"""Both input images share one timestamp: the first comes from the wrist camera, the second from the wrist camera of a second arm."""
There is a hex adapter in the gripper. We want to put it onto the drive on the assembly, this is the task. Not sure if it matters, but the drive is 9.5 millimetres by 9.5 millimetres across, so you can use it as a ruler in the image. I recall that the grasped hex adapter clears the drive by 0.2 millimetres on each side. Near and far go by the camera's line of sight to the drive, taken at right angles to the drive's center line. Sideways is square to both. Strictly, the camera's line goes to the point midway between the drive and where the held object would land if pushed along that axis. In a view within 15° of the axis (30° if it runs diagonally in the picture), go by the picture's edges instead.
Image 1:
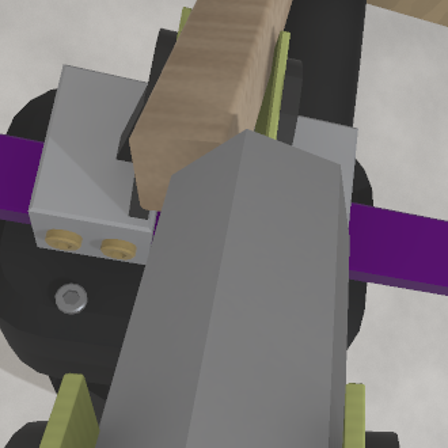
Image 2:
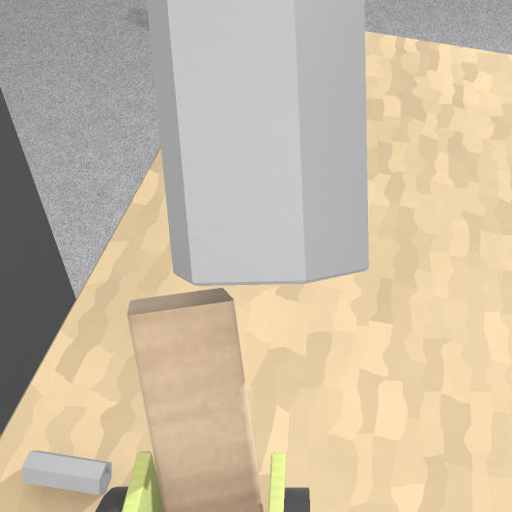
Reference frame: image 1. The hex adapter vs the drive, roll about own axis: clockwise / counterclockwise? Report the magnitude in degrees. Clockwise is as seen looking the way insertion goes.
Clockwise, 23°
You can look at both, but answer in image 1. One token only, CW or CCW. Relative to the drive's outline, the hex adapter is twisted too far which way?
CW
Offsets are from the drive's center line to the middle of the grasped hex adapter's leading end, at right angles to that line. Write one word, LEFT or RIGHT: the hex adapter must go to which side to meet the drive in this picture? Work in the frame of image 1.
LEFT
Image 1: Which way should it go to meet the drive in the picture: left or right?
Left
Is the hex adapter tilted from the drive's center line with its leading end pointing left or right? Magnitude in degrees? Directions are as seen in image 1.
Left, 4°
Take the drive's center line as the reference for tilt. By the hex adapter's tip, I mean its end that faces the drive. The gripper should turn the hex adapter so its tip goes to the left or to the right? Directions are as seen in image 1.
So the tip goes to the right.
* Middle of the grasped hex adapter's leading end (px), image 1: (263, 206)
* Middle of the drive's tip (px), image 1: (180, 177)
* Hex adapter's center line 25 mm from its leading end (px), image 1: (234, 404)
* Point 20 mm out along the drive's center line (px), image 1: (125, 320)
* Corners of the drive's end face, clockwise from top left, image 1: (127, 135), (223, 142), (229, 216), (140, 209)
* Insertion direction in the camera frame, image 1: [0.07, -0.68, 0.73]
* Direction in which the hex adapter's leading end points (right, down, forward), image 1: [0.00, -0.68, 0.73]
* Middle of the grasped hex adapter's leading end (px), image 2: (269, 273)
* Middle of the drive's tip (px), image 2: (179, 300)
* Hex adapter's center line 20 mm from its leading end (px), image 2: (256, 47)
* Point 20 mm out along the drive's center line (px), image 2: (142, 76)
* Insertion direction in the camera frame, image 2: [0.10, 0.96, 0.26]
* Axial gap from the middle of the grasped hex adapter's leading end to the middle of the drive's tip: 1.6 mm
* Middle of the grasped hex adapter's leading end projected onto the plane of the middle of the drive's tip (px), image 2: (271, 289)
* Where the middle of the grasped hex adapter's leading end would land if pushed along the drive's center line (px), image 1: (266, 196)
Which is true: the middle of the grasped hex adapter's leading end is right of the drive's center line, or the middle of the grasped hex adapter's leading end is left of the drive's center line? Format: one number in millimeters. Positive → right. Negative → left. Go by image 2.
+8.9
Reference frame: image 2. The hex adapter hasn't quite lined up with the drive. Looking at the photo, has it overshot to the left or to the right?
It has overshot to the right.
